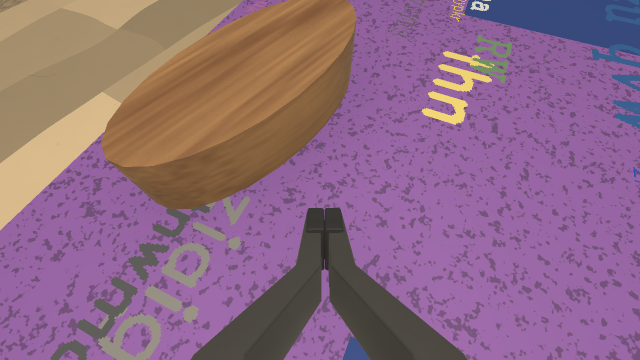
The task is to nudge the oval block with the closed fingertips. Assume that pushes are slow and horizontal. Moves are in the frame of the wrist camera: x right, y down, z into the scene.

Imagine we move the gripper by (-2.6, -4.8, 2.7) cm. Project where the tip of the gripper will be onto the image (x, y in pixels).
(269, 118)

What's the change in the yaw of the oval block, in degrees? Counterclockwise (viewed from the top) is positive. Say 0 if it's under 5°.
0

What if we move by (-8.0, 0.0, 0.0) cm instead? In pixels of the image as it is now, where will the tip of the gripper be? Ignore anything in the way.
(113, 227)

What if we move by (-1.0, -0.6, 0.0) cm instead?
(298, 211)
